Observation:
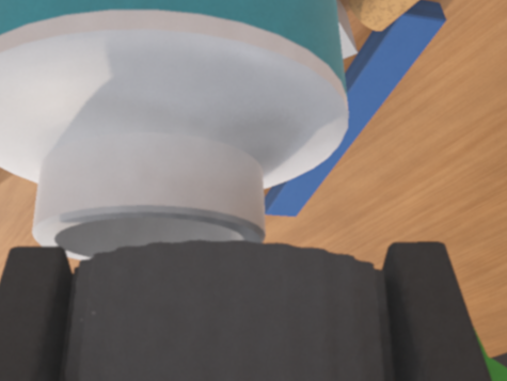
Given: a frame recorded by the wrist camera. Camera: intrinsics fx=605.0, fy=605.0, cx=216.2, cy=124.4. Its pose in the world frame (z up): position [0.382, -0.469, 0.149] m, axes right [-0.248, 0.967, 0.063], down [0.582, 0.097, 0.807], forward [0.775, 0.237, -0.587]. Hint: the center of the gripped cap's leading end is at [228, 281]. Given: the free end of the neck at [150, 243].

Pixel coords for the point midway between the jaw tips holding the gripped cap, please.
[226, 272]
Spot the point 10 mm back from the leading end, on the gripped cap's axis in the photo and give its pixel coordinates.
[227, 354]
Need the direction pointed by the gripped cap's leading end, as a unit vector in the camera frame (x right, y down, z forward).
[0.03, -0.90, 0.44]
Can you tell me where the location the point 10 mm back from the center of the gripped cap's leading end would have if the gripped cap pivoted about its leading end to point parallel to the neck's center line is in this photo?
[230, 354]
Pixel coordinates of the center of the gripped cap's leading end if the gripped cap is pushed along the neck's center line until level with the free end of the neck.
[227, 227]
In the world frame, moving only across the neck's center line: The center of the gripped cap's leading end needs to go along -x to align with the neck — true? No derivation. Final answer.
no
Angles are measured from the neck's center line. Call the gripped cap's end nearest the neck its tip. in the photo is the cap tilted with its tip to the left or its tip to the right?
right
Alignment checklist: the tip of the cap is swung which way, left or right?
right
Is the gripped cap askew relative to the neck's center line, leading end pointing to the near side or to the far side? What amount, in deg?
1 deg to the far side
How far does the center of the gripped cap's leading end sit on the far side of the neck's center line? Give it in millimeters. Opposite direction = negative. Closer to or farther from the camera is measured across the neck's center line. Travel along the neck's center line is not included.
-10
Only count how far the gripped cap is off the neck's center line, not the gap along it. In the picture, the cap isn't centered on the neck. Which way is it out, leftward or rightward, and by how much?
Rightward, 12 mm
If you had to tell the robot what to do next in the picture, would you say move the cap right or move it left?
I'd say move it left.
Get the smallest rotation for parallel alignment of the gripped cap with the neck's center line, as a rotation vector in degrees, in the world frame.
[-2, 1, 0]
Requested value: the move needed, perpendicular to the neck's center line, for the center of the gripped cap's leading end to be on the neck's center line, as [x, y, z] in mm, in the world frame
[12.4, -9.6, -2.5]
